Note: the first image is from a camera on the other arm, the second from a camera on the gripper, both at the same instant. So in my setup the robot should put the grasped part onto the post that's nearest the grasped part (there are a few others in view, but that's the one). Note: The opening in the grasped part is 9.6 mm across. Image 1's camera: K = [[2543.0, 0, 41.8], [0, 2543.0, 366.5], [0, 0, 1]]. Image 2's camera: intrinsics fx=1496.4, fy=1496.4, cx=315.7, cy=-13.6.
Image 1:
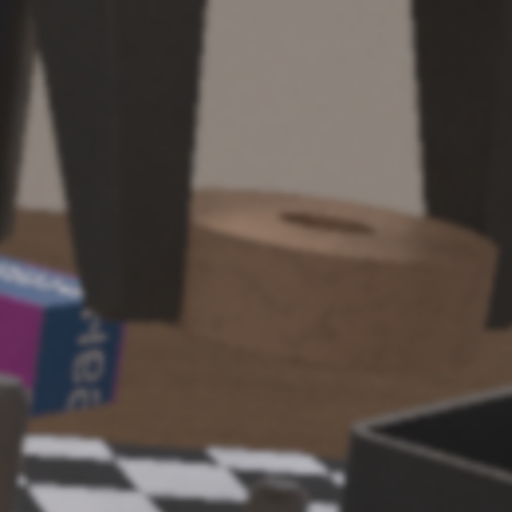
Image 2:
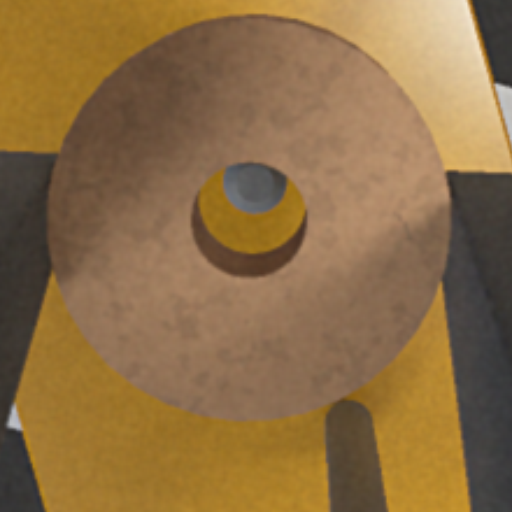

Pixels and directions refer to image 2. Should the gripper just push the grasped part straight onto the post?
Yes. It's lined up and straight, so push it straight on.
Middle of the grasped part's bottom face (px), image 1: (309, 328)
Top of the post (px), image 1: (280, 483)
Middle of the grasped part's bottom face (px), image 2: (252, 199)
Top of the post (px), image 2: (254, 183)
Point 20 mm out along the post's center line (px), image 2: (248, 218)
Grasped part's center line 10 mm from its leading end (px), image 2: (249, 219)
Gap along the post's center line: 16 mm
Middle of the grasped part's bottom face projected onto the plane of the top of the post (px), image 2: (257, 173)
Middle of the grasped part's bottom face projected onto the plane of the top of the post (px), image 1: (284, 486)
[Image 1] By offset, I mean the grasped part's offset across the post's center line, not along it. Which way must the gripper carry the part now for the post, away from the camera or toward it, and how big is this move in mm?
Away from the camera, 1 mm.
